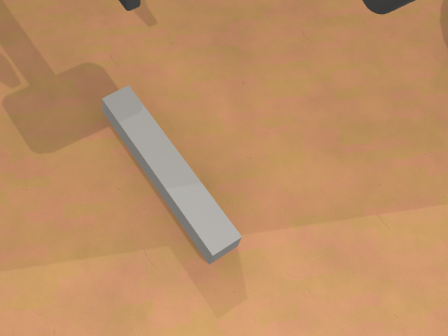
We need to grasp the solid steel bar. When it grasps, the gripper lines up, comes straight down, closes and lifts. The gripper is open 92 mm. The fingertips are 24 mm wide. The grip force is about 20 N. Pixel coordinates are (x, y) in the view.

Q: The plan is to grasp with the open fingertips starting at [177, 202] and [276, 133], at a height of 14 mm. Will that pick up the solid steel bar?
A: No.
